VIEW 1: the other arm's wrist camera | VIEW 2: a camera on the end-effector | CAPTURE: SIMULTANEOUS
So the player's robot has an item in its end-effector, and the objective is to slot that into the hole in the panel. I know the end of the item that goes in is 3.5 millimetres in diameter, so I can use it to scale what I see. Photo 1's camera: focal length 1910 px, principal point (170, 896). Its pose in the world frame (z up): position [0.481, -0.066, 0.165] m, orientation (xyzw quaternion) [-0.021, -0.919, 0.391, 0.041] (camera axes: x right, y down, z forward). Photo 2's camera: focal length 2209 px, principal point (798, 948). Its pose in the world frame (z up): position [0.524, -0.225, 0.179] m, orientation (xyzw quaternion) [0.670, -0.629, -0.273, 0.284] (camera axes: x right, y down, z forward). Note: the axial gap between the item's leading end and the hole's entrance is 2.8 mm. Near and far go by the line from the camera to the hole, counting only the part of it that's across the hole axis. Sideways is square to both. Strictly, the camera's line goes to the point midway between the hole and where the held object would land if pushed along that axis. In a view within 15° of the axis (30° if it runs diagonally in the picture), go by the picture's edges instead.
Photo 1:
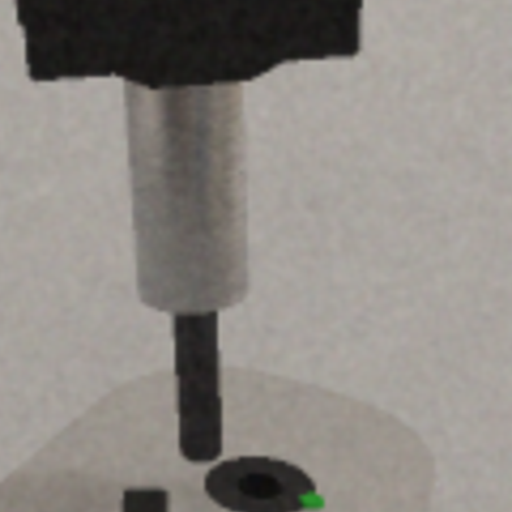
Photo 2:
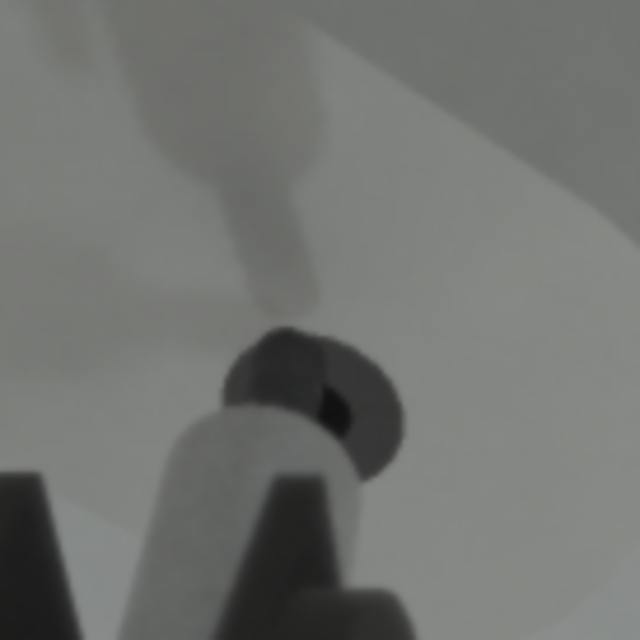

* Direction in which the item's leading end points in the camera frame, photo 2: [-0.08, -0.65, 0.76]
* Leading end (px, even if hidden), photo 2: (291, 356)
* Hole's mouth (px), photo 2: (313, 413)
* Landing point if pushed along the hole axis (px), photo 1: (199, 486)
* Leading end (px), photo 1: (201, 457)

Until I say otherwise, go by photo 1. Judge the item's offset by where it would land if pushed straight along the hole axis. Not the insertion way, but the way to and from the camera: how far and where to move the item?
0.9 mm farther from the camera

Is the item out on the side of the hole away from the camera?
No
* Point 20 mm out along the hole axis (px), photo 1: (284, 259)

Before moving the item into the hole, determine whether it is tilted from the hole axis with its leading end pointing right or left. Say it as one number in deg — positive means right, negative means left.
6.9
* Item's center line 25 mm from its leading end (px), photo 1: (186, 146)
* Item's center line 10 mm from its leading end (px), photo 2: (271, 452)
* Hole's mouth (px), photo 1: (260, 486)

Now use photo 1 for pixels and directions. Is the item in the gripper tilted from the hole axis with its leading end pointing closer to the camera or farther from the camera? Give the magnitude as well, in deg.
Closer, 4.0°
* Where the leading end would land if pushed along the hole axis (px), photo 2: (300, 325)

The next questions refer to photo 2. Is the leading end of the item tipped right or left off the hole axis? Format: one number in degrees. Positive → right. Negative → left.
-2.6

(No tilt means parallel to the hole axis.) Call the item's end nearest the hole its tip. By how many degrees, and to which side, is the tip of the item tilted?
2.6° to the left

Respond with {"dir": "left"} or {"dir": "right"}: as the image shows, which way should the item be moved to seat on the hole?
{"dir": "right"}

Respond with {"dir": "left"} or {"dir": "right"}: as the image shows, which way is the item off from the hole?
{"dir": "left"}
